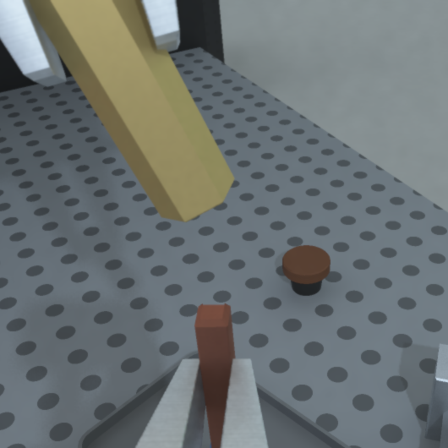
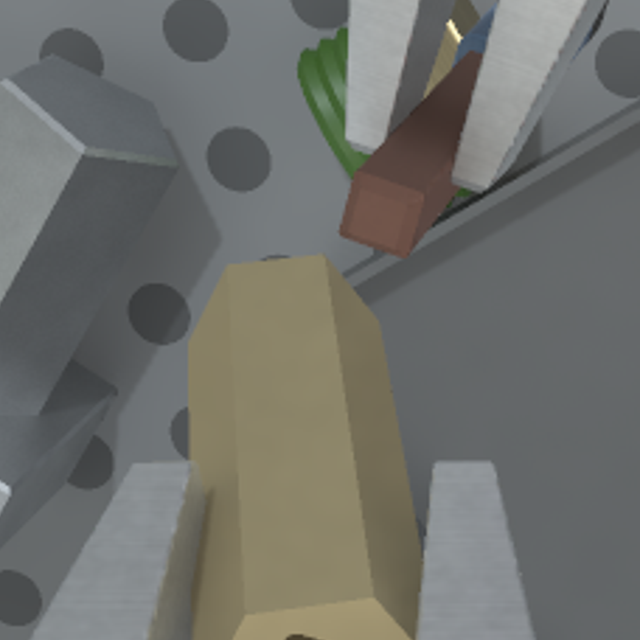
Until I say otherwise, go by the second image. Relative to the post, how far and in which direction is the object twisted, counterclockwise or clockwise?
It's twisted 12° clockwise.
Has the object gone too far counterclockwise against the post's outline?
No
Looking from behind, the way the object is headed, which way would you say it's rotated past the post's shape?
Clockwise.
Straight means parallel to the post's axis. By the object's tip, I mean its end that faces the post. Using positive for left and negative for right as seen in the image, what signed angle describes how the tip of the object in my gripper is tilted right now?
21°
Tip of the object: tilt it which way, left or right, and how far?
21° to the right
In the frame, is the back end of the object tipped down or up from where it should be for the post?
down
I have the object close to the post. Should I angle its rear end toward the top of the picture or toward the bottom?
Top
